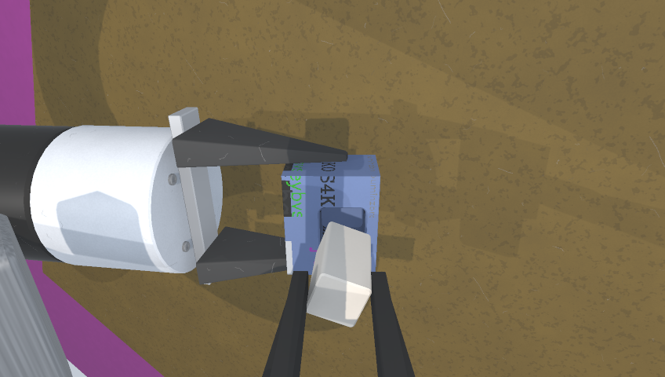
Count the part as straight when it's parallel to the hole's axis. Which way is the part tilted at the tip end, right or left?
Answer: Right
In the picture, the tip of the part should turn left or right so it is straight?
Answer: left
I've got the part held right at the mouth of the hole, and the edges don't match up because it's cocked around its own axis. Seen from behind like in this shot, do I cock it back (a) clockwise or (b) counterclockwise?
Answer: b
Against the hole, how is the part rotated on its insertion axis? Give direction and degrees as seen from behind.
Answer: Clockwise 20°
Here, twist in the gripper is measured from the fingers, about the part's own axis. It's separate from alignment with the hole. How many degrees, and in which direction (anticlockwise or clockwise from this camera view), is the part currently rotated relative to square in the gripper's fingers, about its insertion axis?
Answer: 20°, clockwise
